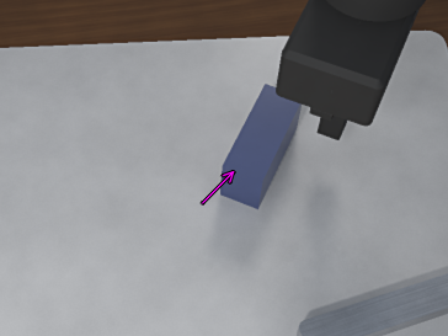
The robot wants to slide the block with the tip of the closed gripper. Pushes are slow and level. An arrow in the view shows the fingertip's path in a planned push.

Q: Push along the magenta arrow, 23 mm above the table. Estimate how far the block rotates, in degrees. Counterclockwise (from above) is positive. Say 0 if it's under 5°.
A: 0
